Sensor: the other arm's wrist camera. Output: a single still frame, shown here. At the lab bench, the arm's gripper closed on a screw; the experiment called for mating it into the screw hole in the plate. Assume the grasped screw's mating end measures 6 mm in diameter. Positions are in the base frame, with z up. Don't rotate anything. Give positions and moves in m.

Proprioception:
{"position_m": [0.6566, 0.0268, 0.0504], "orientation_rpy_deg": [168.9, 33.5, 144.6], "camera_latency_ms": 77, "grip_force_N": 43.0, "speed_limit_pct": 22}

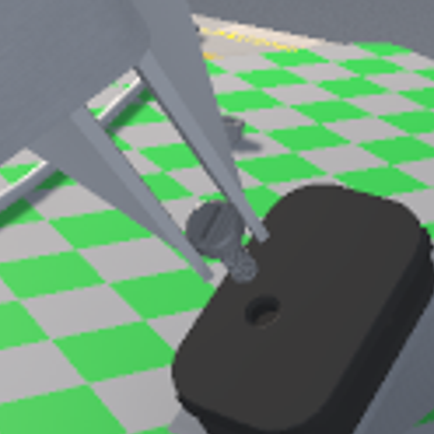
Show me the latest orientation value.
[168.9, 33.5, 144.6]
